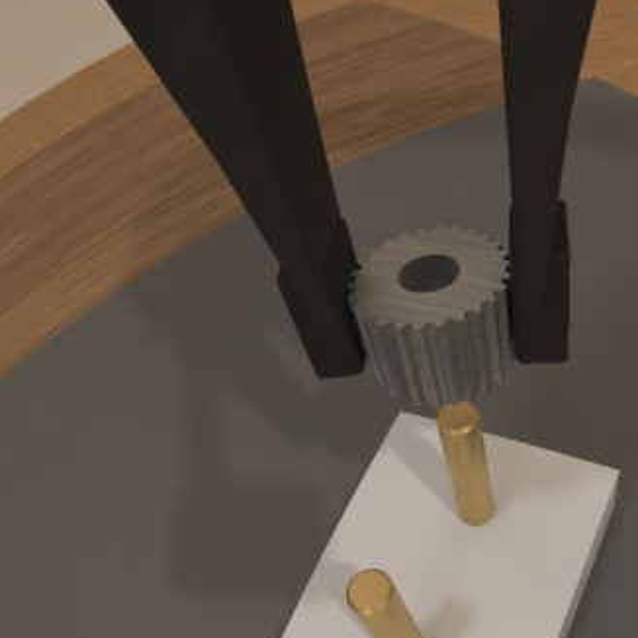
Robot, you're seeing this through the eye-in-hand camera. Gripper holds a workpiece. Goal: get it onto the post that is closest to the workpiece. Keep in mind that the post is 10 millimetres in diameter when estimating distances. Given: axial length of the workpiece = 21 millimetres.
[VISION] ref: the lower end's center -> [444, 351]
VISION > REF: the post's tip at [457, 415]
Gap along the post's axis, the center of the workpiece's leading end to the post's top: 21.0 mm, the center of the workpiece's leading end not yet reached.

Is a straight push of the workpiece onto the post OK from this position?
Yes. It's lined up and straight, so push it straight on.
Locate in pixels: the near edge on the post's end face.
[460, 429]
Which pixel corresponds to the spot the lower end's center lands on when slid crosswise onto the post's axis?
[444, 351]
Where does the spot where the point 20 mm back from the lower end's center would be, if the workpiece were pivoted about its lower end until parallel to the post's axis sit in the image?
[429, 276]
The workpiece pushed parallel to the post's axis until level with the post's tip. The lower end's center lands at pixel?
[457, 415]
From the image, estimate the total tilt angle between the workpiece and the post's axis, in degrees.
0 deg
